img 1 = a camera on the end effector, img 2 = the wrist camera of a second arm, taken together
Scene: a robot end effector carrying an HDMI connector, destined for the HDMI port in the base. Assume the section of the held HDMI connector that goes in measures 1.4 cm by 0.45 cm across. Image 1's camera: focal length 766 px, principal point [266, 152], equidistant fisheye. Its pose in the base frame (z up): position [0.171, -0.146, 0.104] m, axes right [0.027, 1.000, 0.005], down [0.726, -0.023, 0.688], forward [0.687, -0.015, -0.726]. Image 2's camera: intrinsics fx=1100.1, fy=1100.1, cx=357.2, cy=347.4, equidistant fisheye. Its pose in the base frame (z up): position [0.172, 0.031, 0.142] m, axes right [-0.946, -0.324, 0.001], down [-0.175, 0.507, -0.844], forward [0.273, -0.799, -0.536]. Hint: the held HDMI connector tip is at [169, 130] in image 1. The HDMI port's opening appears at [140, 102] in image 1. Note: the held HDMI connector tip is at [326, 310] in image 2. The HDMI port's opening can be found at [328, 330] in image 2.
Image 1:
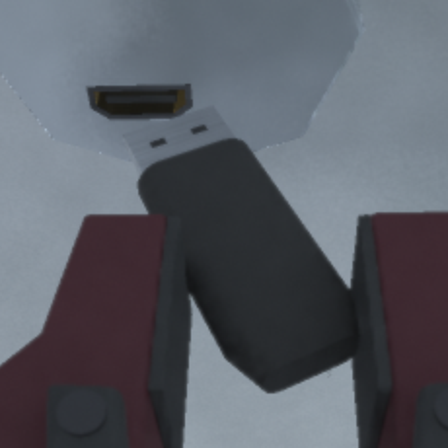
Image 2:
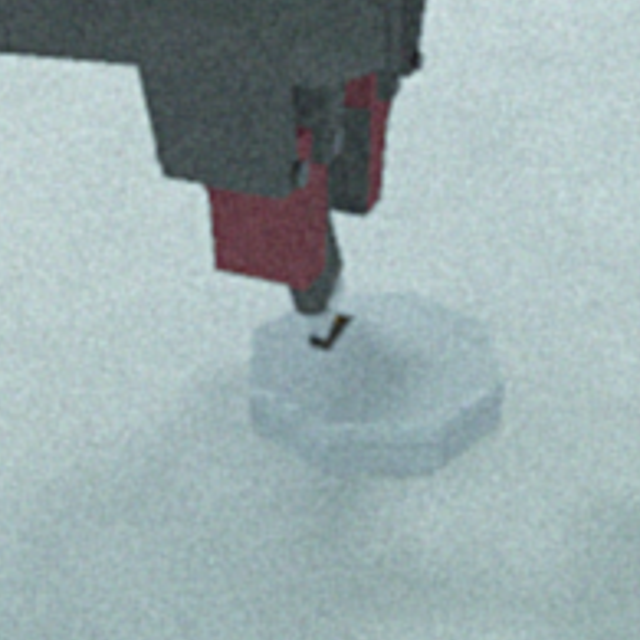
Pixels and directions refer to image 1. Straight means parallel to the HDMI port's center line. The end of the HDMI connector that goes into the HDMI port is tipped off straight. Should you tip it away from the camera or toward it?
toward

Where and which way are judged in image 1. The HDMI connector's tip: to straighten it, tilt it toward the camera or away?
Toward, by 7°.

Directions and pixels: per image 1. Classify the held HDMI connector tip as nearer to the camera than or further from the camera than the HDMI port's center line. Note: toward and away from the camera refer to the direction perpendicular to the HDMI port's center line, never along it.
nearer

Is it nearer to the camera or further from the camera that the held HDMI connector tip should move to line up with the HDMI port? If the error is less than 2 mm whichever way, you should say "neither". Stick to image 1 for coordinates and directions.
further

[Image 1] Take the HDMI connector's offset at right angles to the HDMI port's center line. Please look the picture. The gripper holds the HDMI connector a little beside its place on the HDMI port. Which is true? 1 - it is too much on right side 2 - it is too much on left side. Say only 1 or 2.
1

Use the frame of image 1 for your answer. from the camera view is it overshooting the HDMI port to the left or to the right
to the right

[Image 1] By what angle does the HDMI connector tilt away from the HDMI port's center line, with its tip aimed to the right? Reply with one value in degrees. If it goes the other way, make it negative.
-25

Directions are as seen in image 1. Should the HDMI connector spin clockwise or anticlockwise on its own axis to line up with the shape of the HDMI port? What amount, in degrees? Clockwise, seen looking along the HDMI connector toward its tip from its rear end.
0°
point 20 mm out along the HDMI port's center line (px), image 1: [123, 195]
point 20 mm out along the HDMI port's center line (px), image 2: [327, 252]
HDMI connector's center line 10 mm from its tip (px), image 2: [318, 283]
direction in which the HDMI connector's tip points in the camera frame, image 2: [0.14, 0.54, 0.83]
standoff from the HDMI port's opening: 8.6 mm
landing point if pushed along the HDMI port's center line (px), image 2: [327, 344]
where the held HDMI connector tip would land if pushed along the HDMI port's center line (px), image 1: [174, 93]
